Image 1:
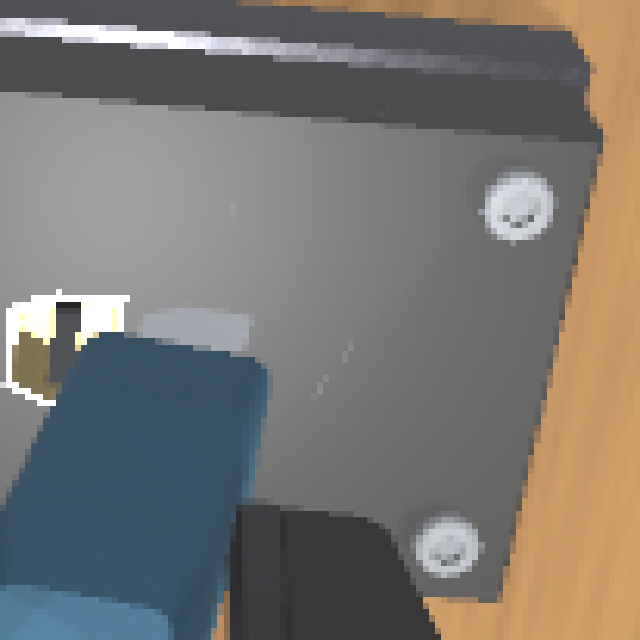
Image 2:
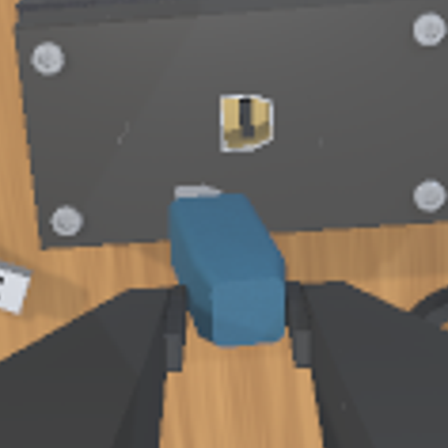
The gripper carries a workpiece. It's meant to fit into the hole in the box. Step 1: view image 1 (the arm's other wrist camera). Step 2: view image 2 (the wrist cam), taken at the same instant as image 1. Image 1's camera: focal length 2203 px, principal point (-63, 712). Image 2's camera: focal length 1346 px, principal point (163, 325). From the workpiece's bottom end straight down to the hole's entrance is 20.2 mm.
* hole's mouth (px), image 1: (63, 351)
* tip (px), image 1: (191, 359)
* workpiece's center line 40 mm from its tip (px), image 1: (92, 622)
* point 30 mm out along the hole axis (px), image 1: (44, 515)
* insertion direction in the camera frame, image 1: [0.09, -0.52, 0.85]
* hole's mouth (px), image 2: (247, 122)
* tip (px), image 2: (198, 208)
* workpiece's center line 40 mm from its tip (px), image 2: (241, 297)
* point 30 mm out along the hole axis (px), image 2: (253, 172)
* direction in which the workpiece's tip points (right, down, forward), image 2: [-0.12, -0.38, 0.92]
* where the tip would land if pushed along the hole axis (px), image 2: (198, 172)
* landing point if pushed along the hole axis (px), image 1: (189, 261)

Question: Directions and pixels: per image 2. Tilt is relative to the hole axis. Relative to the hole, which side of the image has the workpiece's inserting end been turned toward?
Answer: Left

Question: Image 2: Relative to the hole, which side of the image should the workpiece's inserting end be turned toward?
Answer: Right

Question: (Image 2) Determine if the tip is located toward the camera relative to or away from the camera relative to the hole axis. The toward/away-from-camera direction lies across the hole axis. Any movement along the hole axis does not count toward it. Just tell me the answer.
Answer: away

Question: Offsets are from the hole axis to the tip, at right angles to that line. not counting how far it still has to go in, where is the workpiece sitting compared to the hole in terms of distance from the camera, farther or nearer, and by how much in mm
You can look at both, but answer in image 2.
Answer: farther, 8 mm

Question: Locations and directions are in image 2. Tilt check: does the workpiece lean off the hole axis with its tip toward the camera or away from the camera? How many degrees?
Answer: 0 degrees

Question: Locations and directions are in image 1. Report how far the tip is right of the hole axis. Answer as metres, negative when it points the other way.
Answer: 0.010
